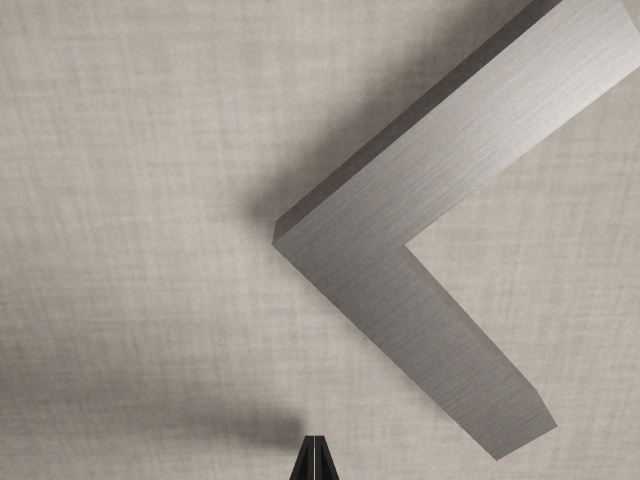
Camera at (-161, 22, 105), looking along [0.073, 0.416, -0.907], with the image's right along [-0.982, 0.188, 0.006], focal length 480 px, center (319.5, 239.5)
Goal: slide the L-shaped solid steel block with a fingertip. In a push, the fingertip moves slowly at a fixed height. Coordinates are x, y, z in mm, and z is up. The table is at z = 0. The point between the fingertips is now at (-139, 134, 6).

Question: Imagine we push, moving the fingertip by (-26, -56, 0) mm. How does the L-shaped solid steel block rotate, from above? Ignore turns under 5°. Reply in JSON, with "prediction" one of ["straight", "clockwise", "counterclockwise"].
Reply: {"prediction": "clockwise"}

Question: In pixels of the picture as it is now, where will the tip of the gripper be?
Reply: (377, 271)

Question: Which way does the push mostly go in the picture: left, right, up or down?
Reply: up

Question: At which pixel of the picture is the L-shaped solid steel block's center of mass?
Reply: (441, 253)
